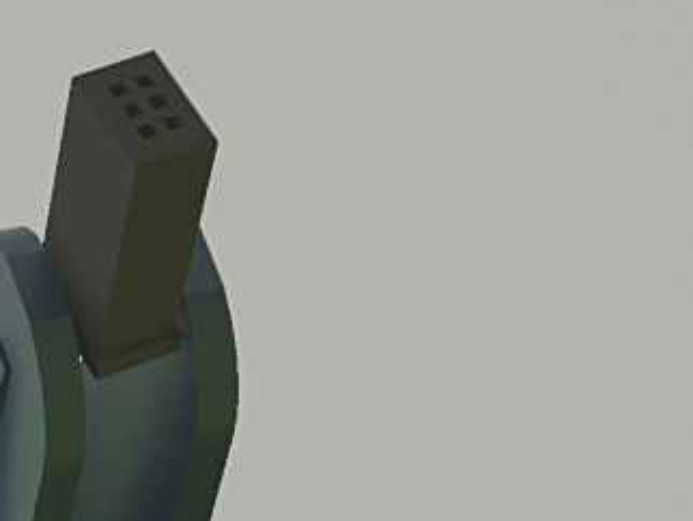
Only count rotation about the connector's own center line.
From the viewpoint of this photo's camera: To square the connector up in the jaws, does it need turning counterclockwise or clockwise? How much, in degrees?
Clockwise, 11°
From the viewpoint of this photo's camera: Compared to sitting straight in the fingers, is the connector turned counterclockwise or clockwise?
Counterclockwise
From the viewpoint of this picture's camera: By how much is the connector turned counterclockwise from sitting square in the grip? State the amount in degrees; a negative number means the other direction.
11
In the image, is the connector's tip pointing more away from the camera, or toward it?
Toward
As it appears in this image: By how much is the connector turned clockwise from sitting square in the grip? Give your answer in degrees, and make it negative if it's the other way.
-11
